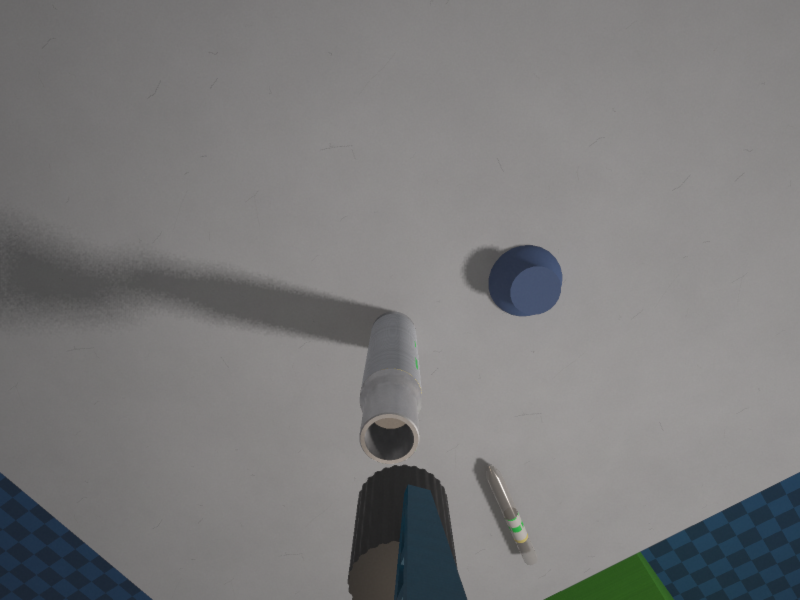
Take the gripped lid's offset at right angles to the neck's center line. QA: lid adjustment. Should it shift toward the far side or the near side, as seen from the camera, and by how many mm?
Near side, 10 mm
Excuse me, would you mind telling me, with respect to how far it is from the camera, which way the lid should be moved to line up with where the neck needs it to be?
Nearer the camera
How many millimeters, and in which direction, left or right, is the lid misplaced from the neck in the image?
4 mm, right
